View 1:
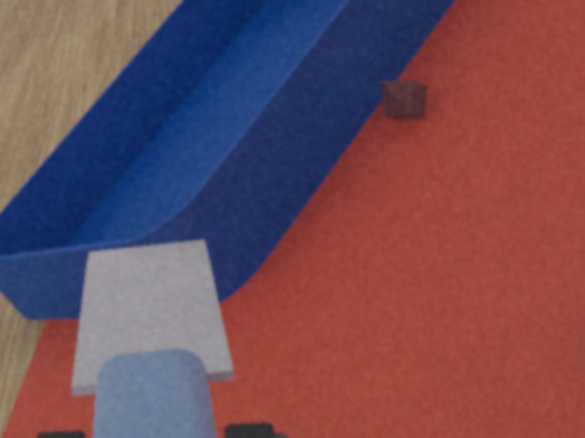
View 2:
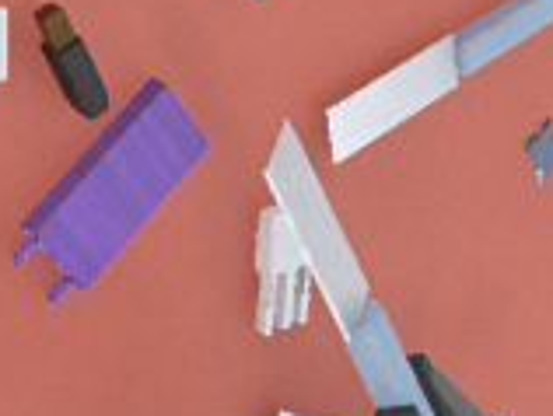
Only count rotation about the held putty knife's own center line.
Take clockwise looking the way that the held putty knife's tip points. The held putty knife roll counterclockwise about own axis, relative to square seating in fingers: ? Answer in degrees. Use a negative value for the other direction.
3
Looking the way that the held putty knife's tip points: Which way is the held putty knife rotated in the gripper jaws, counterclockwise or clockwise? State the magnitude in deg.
3° counterclockwise
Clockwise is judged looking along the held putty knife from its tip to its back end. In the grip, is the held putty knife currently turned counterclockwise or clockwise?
Clockwise
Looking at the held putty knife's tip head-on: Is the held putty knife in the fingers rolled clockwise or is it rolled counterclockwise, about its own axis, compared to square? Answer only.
Clockwise
